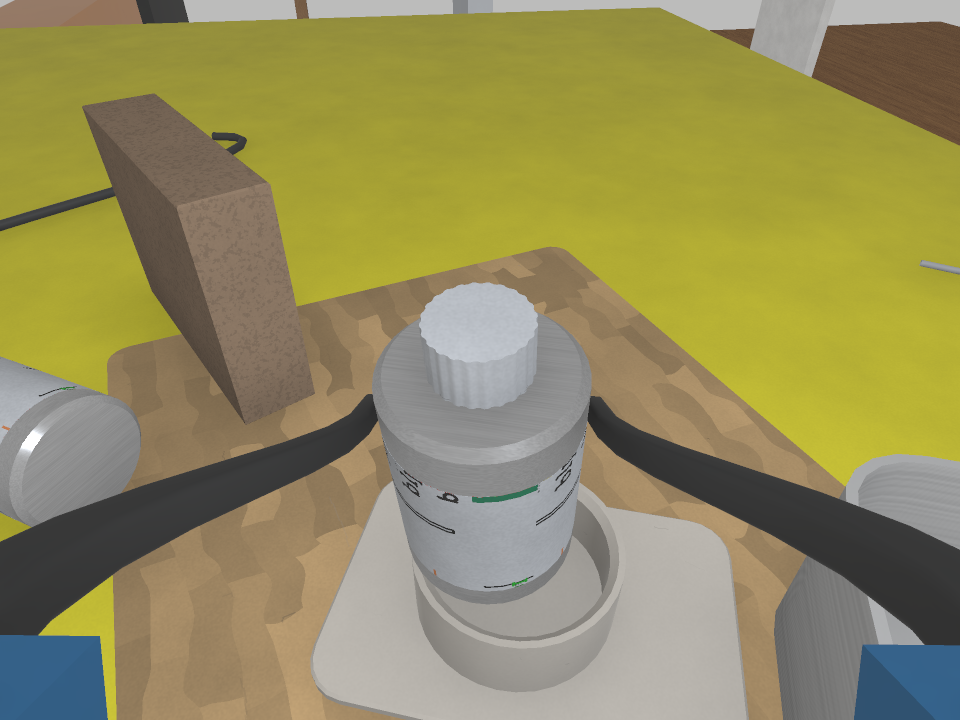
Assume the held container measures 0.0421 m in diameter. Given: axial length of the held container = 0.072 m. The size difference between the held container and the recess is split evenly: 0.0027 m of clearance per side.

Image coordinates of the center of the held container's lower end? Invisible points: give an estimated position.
(489, 527)
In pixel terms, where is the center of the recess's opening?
(518, 543)
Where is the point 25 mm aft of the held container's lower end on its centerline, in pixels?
(486, 471)
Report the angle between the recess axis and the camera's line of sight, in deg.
35
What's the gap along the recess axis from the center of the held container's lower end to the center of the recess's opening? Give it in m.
0.0033 m
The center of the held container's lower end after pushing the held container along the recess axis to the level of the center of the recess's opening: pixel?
(489, 534)
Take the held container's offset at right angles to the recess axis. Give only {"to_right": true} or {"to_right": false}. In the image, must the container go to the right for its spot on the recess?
{"to_right": true}
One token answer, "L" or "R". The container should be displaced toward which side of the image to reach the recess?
R
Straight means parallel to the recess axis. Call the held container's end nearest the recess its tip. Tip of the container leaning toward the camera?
No
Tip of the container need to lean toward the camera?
Yes
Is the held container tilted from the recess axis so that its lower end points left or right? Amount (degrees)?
2° right
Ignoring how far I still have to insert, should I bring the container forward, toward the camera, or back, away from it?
I should bring it forward.
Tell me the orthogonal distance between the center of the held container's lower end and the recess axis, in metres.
0.0079
